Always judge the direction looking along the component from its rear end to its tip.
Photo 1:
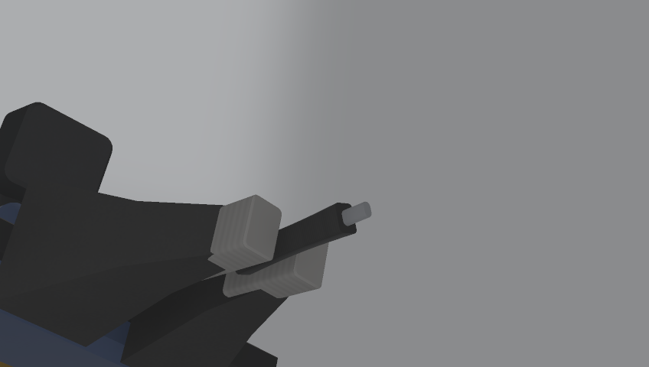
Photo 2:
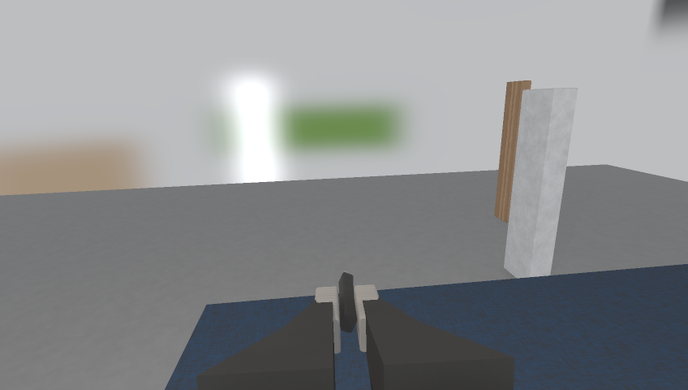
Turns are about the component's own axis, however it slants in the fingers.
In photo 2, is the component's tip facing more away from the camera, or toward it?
Away

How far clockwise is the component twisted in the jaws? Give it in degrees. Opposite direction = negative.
24
